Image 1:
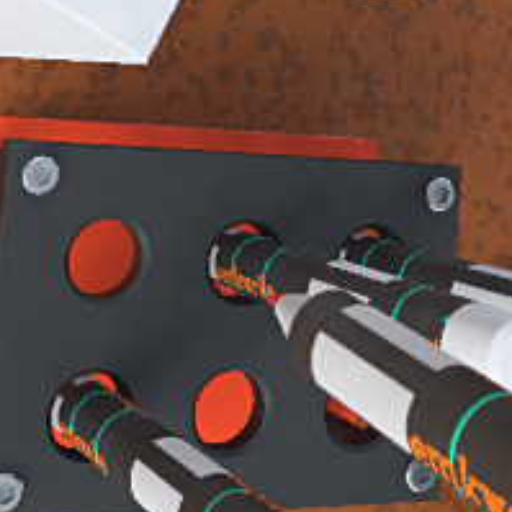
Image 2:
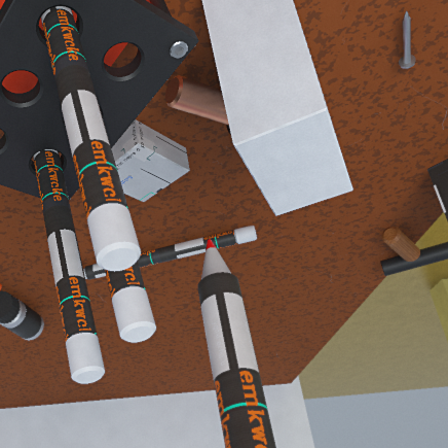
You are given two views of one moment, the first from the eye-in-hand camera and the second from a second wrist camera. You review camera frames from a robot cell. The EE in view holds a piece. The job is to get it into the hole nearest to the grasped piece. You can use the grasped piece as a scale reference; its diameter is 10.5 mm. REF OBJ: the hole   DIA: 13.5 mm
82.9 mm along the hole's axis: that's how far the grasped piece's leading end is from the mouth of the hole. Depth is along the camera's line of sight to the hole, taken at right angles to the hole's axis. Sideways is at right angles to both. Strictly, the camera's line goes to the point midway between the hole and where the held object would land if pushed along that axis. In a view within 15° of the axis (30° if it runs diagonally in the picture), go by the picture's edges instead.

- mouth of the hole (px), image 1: (108, 259)
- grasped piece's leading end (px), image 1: (274, 298)
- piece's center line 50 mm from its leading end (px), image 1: (496, 448)
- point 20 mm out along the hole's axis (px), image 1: (143, 275)
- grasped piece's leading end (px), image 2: (209, 240)
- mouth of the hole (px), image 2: (123, 62)
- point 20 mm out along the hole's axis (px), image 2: (135, 98)
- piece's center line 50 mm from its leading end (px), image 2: (243, 412)
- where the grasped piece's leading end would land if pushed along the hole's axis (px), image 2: (141, 60)
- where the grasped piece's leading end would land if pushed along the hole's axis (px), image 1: (90, 226)
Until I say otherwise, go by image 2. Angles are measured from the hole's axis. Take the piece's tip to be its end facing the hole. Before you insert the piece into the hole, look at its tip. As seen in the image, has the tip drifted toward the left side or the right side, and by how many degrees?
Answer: The right side, 7.2 degrees
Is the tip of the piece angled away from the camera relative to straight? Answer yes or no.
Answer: yes
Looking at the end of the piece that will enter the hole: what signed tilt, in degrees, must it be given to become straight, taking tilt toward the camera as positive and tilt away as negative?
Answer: 4.2°
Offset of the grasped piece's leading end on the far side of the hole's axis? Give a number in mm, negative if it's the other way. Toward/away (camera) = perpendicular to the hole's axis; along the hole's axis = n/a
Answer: +2.3
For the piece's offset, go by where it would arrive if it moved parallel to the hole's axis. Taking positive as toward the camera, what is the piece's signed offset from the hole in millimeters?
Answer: -2.3 mm
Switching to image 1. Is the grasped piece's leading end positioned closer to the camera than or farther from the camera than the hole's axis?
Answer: closer
